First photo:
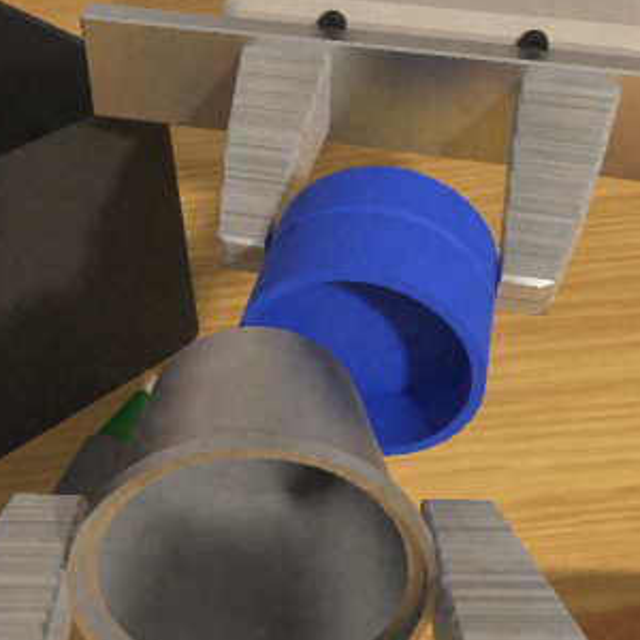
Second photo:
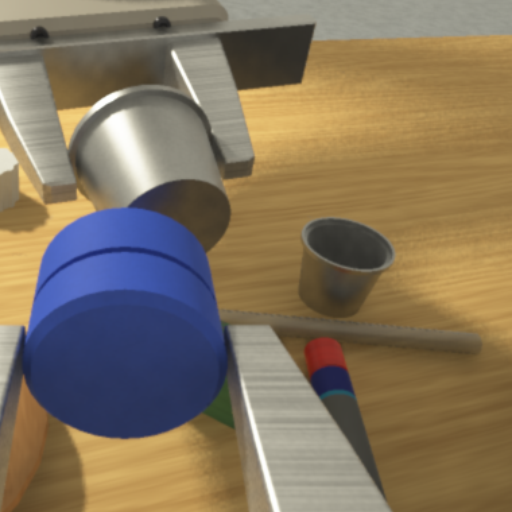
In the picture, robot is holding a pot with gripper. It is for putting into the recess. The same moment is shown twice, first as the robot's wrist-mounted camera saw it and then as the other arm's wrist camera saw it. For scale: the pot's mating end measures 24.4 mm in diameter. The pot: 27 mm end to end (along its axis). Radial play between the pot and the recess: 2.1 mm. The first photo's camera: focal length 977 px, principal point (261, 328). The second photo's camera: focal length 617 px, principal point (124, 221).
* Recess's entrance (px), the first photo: (356, 370)
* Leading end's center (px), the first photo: (254, 415)
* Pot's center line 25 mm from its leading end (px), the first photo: (252, 577)
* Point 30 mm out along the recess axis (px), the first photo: (308, 567)
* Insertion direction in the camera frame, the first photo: [0.24, -0.65, 0.72]
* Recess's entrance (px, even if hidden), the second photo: (124, 280)
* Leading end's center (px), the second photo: (173, 227)
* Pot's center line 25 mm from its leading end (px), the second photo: (142, 155)
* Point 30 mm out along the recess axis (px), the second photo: (124, 199)
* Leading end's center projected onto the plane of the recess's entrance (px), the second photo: (178, 267)
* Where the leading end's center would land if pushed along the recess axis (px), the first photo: (280, 339)

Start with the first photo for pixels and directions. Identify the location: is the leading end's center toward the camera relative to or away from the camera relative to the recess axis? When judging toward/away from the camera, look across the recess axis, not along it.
Toward

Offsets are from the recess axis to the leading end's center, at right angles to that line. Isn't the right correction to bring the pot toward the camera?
No

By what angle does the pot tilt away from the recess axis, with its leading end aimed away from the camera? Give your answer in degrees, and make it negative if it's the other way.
12

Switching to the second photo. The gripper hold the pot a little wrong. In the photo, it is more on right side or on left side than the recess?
Right side

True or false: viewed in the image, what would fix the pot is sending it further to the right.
False
